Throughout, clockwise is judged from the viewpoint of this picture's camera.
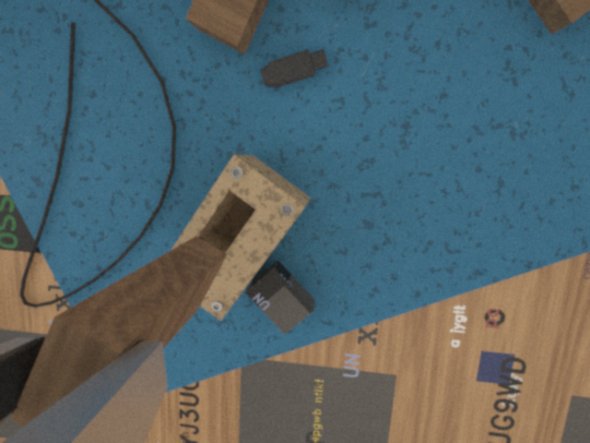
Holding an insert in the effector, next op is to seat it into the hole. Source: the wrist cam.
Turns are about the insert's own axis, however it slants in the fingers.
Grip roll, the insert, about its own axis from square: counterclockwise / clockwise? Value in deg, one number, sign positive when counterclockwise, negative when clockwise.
-31
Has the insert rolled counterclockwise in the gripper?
no
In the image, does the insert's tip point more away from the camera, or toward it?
away
